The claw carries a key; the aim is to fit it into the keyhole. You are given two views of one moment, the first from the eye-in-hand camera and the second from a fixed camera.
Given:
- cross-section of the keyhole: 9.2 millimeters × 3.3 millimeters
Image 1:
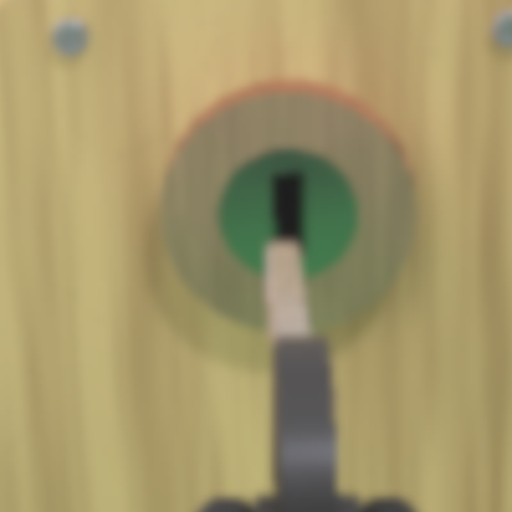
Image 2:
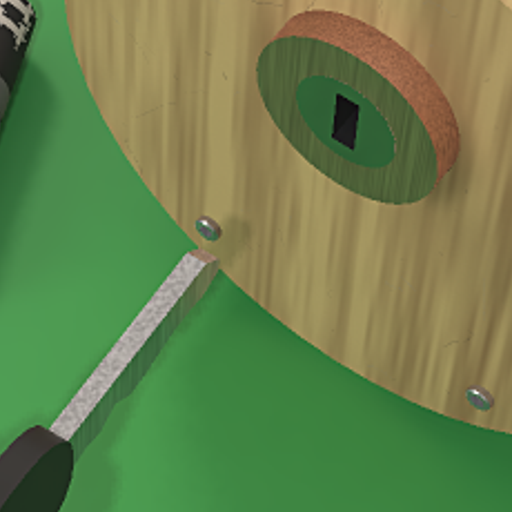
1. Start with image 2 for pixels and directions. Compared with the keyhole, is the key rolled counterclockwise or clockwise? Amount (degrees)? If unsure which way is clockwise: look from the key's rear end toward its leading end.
1° clockwise
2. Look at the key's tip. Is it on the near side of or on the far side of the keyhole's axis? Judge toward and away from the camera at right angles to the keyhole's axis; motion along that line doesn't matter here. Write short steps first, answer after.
Image 2: leading end at (209, 259), keyhole at (345, 121)
Image 1: leading end at (281, 277), keyhole at (288, 215)
Let g be the gap along the axis, d the offset away from image 2's camera, and s the offset to the right in image 2
s ≈ -1.6 mm
In image 2 it looks 21.9 mm out along the axis: 0.86 g + 0.5 d = 21.9
In image 1 it looks 5.5 mm out along the axis: 0.34 g + 0.9 d + 0.27 s = 5.5
Solving: g = 27.7 mm, d = -3.9 mm
Answer: Near side
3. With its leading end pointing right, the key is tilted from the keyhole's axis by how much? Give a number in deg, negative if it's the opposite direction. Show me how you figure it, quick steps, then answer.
Leading end at (209, 259)
30 mm back along its center line: (62, 448)
If it were straight, that would be at (51, 441)
The difference has a component of 12.6 px right
At about 8.89 px/mm, that's 12.6 / 8.89 = 1.4 mm
Its rear end leans asin(1.4 / 30) = 3° that way, so its leading end points left
Answer: -3
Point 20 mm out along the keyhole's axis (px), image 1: (286, 287)
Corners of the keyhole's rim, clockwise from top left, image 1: (271, 172), (303, 172), (305, 257), (273, 257)
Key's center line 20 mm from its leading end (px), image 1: (290, 370)
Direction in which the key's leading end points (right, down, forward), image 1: [-0.05, -0.30, 0.95]
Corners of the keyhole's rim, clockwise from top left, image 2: (337, 92), (360, 105), (354, 150), (332, 137)
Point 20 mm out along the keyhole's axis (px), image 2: (248, 235)
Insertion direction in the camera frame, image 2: [0.61, -0.73, 0.31]
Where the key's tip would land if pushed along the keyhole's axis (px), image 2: (346, 101)
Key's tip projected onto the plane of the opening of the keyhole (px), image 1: (285, 178)
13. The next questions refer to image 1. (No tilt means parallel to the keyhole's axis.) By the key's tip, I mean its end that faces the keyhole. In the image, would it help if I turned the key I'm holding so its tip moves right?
Yes
